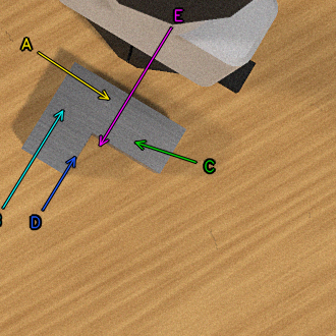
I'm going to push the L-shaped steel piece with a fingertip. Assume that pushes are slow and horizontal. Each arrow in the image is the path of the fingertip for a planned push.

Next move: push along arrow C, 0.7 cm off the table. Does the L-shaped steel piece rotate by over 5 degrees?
No.
